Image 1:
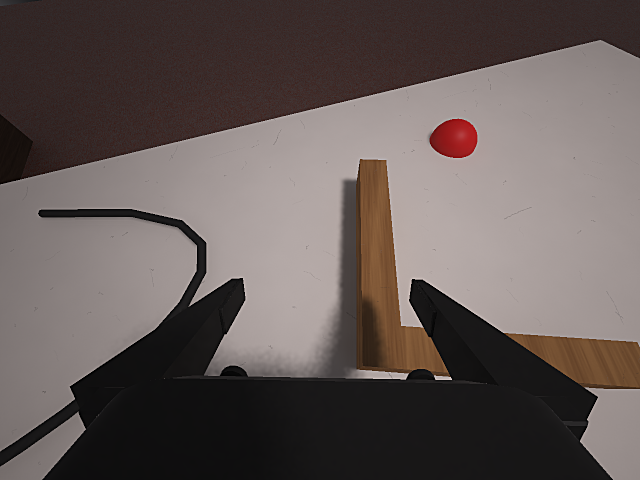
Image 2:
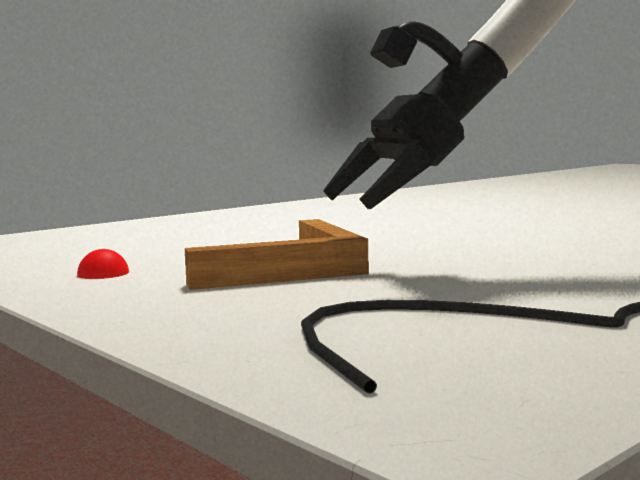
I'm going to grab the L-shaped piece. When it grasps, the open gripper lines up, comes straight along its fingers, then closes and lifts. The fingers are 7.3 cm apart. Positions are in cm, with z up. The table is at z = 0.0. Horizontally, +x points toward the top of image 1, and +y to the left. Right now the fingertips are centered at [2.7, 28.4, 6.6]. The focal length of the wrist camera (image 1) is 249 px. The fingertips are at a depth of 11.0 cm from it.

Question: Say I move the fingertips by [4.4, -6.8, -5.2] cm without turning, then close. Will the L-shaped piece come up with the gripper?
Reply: No.

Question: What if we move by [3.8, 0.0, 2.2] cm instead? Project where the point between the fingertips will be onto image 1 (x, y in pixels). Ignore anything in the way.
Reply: [325, 189]

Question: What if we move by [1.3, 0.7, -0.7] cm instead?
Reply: [312, 267]

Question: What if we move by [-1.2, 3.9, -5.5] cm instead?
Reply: [263, 338]

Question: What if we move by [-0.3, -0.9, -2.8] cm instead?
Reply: [343, 311]

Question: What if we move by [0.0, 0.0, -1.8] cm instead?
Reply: [326, 301]

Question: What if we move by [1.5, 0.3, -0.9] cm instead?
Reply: [320, 265]

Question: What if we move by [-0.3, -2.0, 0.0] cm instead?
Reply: [371, 295]

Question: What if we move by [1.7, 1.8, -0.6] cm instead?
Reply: [289, 260]
